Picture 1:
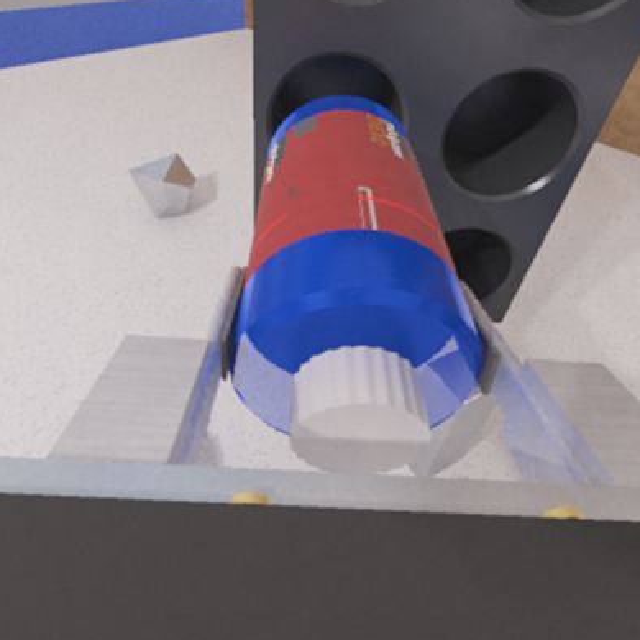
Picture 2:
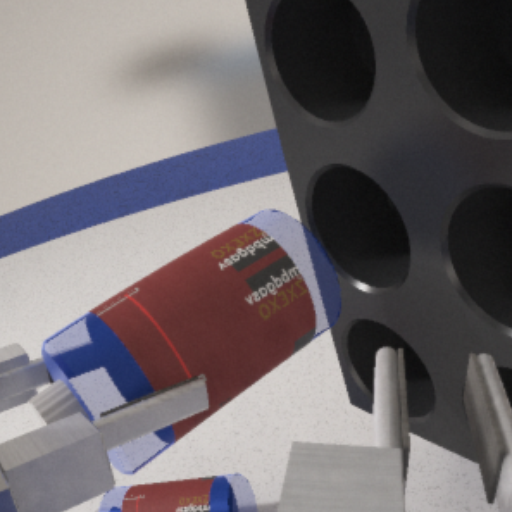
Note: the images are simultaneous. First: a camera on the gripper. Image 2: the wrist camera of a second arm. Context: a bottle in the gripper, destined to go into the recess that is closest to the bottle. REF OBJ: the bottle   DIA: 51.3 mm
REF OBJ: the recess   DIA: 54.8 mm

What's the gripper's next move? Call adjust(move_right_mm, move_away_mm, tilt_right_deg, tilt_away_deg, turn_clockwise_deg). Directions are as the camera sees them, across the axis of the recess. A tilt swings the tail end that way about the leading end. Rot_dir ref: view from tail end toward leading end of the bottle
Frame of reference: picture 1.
adjust(0.1, -0.6, 0, 0, 0)
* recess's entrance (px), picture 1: (336, 127)
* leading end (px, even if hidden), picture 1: (339, 165)
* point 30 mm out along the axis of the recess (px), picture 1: (339, 161)
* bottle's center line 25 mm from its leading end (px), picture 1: (341, 202)
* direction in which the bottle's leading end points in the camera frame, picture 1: [0.01, -0.66, 0.75]
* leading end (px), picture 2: (296, 269)
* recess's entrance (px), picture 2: (354, 231)
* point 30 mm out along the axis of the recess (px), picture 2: (300, 264)
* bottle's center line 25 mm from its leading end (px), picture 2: (245, 301)
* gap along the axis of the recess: 32.6 mm
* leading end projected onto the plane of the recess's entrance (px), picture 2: (355, 232)
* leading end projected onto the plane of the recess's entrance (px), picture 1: (336, 129)
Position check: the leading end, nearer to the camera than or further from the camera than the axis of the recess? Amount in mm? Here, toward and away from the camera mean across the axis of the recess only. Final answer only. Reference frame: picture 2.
0.3 mm further
